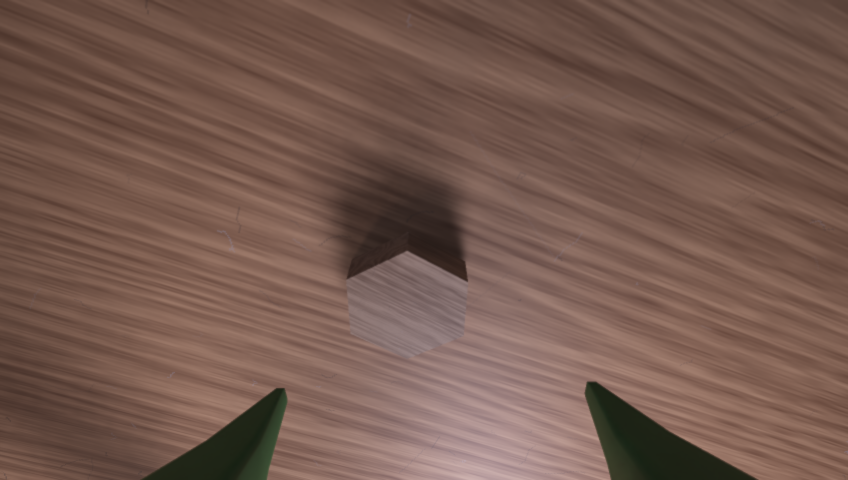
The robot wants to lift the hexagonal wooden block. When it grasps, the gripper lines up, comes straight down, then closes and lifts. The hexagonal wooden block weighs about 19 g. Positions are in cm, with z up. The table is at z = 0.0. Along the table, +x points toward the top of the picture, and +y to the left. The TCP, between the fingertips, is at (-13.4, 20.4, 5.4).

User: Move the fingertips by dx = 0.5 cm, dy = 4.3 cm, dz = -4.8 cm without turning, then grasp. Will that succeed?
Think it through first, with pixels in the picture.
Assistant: Open fingertips: (217, 298) and (453, 292)
Their height above the table: 0.6 cm
Way in: a finger hits the hexagonal wooden block at (458, 310).
Answer: No.

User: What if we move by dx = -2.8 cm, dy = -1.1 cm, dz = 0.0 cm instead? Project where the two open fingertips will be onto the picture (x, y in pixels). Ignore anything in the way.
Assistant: (326, 445) and (600, 440)

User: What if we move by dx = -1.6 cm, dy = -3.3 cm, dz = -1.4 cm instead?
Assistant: (386, 392) and (652, 387)

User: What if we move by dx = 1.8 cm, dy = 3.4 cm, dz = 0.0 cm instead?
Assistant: (173, 355) and (488, 348)
